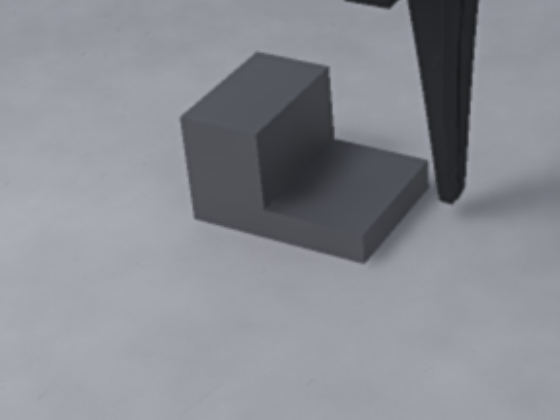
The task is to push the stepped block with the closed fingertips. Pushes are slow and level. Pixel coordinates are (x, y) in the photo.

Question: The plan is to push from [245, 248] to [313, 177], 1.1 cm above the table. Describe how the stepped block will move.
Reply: It slides, and turns counterclockwise by about 25° (seen from above).
